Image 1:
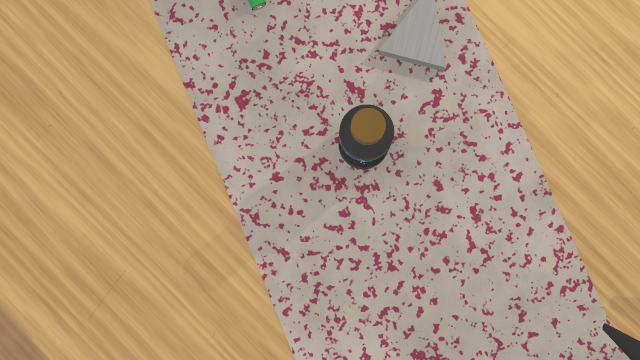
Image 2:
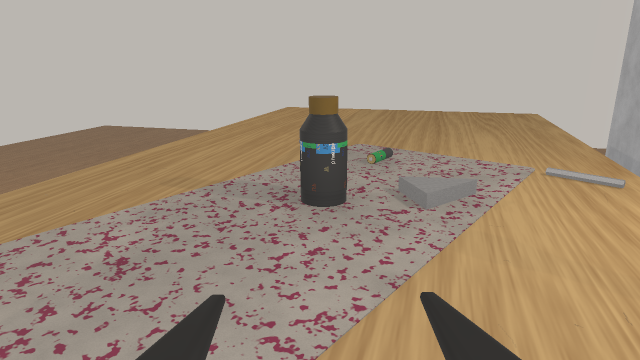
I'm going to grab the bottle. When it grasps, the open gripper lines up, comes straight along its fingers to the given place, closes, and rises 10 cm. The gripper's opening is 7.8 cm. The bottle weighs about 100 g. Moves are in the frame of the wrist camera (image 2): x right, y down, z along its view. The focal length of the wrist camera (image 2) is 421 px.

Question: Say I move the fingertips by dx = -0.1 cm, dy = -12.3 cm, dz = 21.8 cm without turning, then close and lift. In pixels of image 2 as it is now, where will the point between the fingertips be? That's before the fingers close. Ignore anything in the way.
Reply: (320, 96)

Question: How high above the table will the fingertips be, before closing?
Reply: 10.2 cm

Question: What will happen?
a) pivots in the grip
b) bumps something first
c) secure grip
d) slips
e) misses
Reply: d

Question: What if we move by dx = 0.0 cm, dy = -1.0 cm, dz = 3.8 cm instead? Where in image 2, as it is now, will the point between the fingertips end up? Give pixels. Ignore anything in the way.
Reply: (322, 256)

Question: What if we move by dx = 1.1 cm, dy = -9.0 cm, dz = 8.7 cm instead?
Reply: (340, 108)

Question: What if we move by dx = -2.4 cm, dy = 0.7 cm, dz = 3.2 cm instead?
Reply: (271, 292)

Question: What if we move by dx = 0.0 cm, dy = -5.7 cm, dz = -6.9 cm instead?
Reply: (325, 137)

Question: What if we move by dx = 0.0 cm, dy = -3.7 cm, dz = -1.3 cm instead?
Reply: (323, 206)
